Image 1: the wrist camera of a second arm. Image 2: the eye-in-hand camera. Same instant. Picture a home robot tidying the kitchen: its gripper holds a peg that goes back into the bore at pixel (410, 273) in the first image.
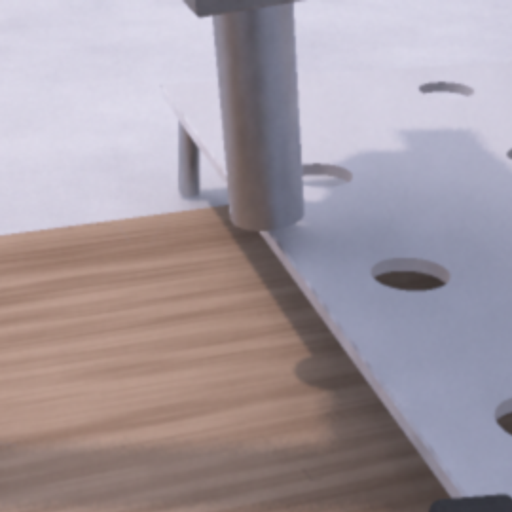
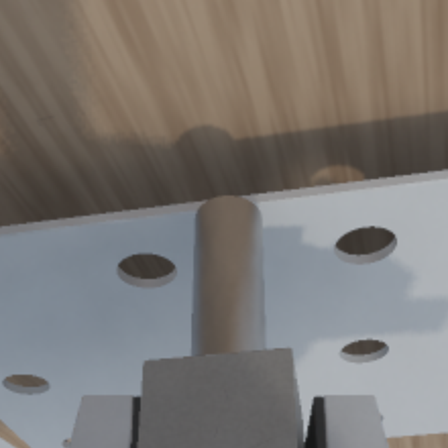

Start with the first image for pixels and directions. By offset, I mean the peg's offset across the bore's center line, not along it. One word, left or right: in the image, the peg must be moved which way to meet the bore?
right
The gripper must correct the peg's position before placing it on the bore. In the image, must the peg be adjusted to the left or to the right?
To the right
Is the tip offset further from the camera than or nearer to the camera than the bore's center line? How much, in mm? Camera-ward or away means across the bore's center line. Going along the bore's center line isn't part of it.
Further, 12.4 mm
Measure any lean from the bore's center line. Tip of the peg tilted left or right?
Right
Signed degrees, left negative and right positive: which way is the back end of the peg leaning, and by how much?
-5°
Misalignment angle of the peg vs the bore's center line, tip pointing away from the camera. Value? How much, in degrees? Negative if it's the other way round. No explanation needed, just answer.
3
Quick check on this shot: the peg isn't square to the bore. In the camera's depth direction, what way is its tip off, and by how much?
Away from the camera, 3°
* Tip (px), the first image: (267, 214)
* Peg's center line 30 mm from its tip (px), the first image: (254, 31)
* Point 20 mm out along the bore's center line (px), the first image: (423, 149)
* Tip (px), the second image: (228, 220)
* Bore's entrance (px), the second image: (146, 271)
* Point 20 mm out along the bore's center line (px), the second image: (145, 356)
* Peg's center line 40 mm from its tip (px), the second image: (228, 411)
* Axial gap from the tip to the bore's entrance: 3.6 mm
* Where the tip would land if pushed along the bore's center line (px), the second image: (228, 204)
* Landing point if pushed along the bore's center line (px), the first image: (266, 235)
